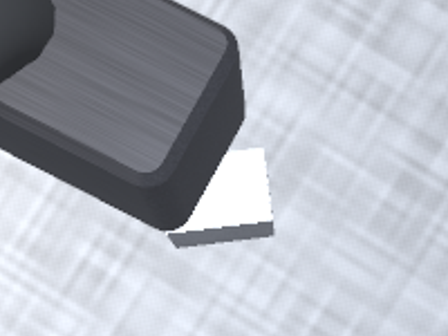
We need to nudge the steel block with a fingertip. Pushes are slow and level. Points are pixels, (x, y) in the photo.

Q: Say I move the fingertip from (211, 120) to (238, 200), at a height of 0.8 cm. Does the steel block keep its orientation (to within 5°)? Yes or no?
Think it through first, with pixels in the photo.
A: In the photo, it goes mostly down.
The center of mass is at (218, 199). Projected to the push's height, it's at (219, 203).
The push's line passes right of the center of mass.
Pushing down, right of the center of mass, turns it clockwise.
Answer: No
